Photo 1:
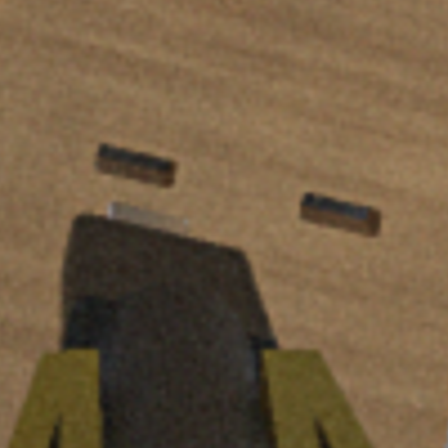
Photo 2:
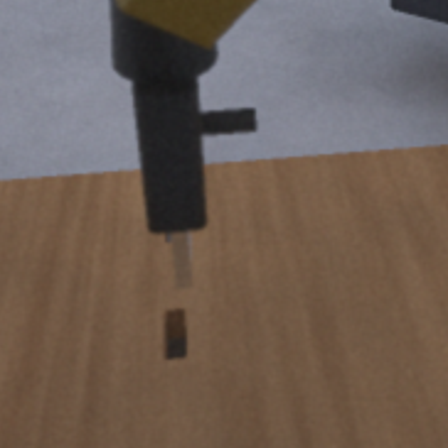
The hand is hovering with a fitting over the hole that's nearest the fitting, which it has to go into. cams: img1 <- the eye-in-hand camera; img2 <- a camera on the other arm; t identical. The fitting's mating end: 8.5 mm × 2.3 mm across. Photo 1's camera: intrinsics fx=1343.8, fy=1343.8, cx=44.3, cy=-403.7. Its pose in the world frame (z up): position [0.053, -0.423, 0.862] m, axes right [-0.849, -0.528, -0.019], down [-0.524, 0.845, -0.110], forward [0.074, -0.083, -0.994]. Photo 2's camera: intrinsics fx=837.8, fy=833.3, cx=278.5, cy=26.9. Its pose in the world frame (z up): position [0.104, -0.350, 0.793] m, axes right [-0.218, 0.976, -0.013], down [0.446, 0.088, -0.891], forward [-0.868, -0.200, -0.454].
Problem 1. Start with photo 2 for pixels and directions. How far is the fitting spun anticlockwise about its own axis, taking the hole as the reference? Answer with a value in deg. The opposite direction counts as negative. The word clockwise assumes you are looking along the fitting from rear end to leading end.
0
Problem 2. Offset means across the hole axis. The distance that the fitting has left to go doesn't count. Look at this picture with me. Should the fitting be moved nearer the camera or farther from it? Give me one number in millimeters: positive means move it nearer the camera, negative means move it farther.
+1.0 mm
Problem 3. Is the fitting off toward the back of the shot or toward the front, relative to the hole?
Toward the back
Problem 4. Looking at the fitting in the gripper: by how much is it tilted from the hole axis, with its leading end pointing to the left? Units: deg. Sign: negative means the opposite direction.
0
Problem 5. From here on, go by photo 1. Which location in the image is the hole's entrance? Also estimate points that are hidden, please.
(135, 166)
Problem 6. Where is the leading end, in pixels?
(146, 219)
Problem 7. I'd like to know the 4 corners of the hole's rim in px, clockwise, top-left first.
(99, 142), (177, 161), (172, 189), (92, 171)
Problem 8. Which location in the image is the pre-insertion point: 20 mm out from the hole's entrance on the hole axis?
(144, 226)
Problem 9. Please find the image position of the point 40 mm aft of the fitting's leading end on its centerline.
(175, 394)
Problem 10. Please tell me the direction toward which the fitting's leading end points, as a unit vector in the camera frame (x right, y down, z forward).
[0.02, 0.11, 0.99]
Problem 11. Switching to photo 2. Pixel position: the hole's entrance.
(175, 333)
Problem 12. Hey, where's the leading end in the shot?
(183, 268)
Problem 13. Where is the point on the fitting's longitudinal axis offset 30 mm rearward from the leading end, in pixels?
(168, 88)
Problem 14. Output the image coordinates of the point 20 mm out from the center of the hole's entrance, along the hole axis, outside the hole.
(165, 227)
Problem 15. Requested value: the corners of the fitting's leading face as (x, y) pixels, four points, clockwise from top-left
(176, 249), (190, 248), (192, 287), (176, 289)
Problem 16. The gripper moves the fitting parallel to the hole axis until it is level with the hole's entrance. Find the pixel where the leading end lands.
(188, 325)
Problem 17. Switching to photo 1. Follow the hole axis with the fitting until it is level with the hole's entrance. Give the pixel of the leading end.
(141, 185)
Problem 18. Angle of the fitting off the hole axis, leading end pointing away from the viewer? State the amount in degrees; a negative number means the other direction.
0
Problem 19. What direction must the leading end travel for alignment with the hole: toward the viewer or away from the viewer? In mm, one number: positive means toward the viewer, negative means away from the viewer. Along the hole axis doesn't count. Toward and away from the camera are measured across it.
2.3
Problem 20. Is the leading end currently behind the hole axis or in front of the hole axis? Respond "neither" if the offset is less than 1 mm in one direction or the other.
Behind
